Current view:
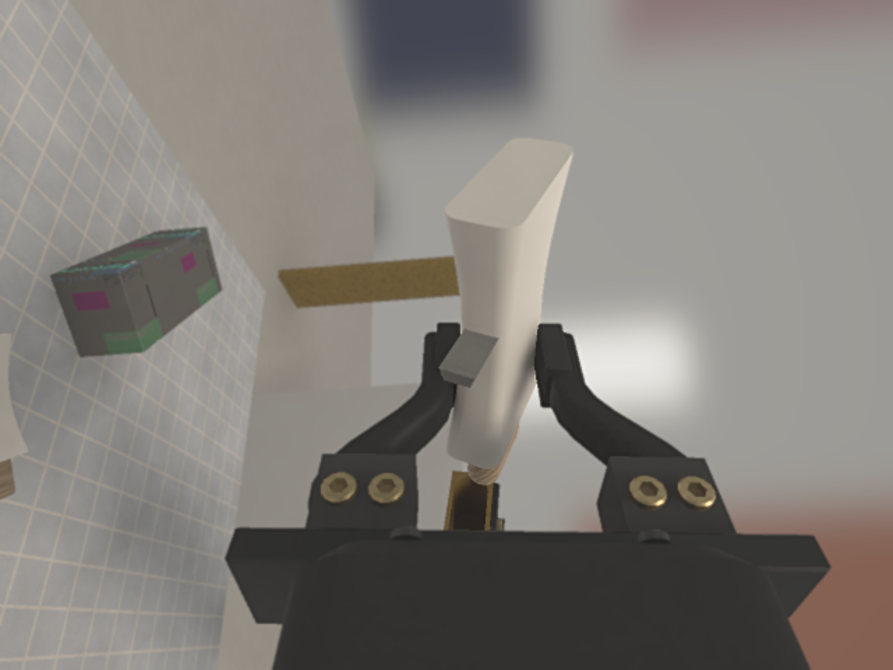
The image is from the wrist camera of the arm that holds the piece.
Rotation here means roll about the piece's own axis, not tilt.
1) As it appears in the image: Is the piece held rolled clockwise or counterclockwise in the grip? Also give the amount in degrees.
Clockwise, 23 degrees
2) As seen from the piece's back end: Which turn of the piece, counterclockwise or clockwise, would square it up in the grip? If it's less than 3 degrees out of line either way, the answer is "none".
Counterclockwise
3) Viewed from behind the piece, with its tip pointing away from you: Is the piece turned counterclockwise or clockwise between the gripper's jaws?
Clockwise
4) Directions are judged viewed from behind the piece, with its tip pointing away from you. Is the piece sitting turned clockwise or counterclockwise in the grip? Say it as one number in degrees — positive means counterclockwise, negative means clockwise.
-23
